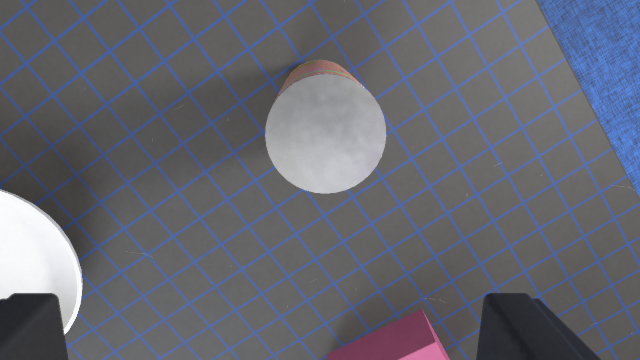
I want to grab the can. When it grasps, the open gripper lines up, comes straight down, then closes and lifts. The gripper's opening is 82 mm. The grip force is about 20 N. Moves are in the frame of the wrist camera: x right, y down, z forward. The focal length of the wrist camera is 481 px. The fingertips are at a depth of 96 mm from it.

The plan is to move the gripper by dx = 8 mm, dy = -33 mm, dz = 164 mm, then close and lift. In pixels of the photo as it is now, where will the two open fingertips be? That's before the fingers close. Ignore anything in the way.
[242, 172] and [394, 173]

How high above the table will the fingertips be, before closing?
91 mm

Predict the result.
It slips out as the fingers close.
